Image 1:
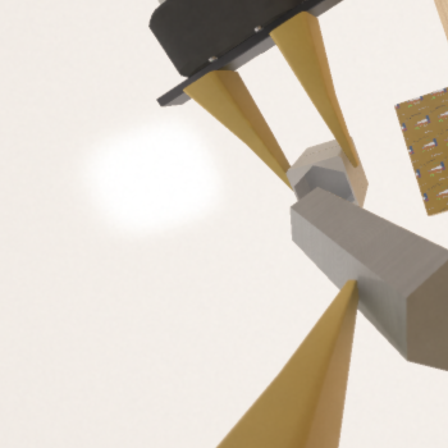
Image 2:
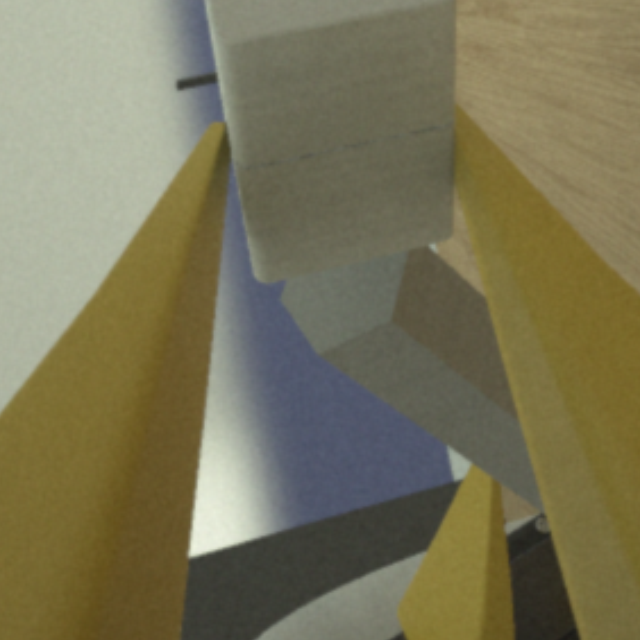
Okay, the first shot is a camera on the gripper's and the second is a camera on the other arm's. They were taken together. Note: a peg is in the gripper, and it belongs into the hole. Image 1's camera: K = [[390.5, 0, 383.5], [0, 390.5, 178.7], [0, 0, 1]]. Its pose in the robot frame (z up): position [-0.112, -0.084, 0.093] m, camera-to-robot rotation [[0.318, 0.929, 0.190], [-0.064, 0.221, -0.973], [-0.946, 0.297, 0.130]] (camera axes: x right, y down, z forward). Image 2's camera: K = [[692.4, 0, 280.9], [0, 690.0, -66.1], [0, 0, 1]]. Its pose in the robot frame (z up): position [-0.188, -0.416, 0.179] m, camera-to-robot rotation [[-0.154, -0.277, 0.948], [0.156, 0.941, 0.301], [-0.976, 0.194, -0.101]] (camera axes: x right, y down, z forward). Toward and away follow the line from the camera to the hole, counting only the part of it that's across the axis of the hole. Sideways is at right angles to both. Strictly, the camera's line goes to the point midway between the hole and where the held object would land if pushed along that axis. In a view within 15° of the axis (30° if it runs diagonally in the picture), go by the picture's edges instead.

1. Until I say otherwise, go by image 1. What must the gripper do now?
Tilt the peg's tail end 22 deg to the left and 25 deg further from the camera, pivoting on its tip. Twist it 19 deg anticlockwise, as seen from its tail end. Shift the peg 3.8 mm to the left. Then slide it straight in.
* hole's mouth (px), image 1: (324, 193)
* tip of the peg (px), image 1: (319, 219)
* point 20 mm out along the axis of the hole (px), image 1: (317, 206)
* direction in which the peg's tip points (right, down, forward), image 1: [-0.47, -0.14, 0.87]
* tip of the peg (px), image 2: (344, 266)
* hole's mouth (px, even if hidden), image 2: (329, 175)
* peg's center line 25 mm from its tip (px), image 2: (403, 314)
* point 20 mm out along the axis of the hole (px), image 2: (335, 244)
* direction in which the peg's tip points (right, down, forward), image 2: [-0.62, -0.67, -0.41]
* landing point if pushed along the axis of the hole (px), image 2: (335, 162)
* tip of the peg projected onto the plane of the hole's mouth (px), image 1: (329, 197)
